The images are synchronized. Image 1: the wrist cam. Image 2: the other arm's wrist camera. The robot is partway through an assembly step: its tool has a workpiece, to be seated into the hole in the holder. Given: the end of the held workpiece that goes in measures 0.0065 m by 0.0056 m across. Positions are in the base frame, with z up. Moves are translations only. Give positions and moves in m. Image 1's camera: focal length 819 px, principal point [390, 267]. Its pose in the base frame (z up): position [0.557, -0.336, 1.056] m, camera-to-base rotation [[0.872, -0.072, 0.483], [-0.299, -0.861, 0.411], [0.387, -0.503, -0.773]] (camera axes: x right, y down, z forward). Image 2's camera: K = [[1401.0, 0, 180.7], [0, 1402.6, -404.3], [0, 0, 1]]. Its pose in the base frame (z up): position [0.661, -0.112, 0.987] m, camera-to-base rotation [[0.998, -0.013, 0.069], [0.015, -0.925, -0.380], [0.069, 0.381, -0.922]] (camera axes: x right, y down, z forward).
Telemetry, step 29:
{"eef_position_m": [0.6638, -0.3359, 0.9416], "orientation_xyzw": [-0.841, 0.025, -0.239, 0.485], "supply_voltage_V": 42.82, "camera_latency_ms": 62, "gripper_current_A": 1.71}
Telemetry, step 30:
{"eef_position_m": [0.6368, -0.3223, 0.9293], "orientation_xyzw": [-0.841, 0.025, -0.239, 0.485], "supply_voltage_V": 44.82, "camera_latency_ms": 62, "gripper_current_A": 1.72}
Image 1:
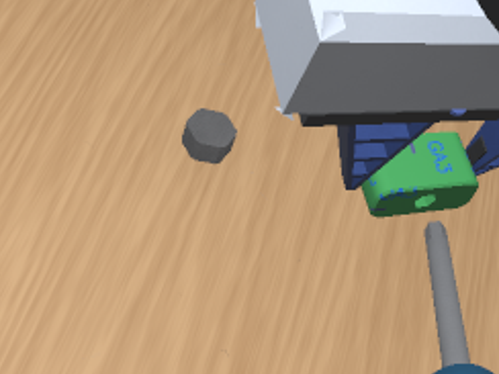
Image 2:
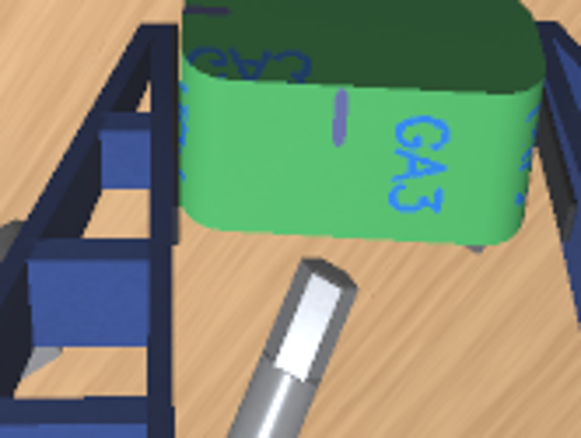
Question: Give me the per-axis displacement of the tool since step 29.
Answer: [-0.0270, 0.0136, -0.0123]
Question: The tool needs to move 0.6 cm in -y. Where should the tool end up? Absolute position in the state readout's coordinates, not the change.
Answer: [0.6368, -0.3283, 0.9293]
